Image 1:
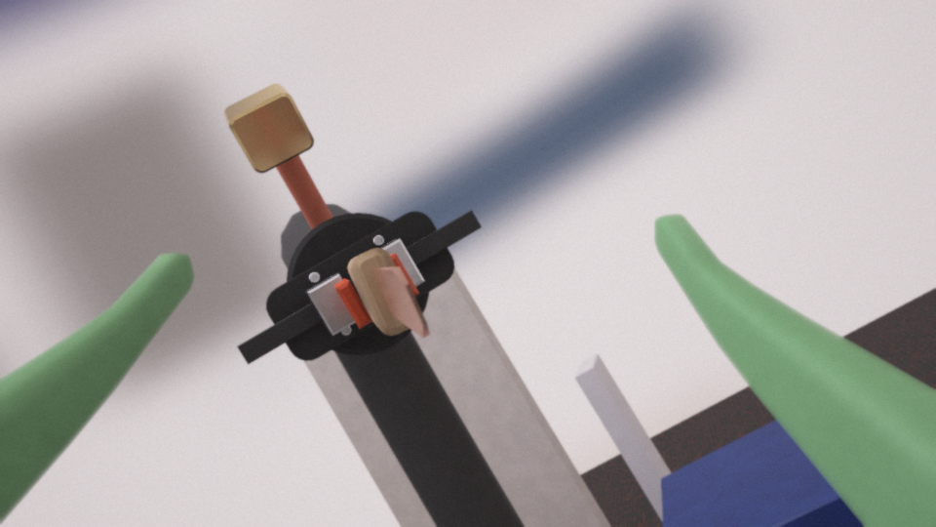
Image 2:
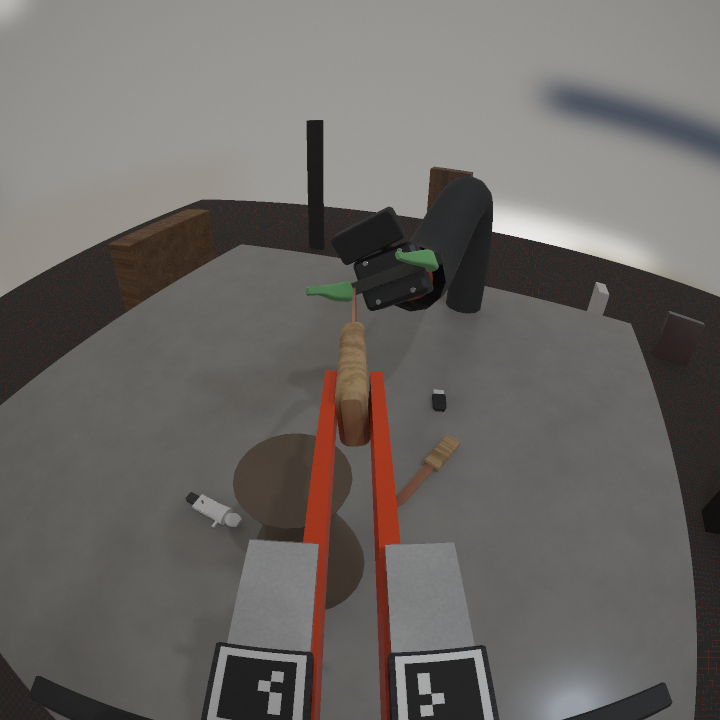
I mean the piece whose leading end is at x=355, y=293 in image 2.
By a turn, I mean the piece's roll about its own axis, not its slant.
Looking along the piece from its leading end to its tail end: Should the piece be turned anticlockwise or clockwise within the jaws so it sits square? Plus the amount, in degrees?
Anticlockwise, 5.8 degrees

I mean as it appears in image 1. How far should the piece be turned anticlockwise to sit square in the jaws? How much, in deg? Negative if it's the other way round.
5.8

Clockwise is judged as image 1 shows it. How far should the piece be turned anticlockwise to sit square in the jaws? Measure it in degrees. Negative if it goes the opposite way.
5.8
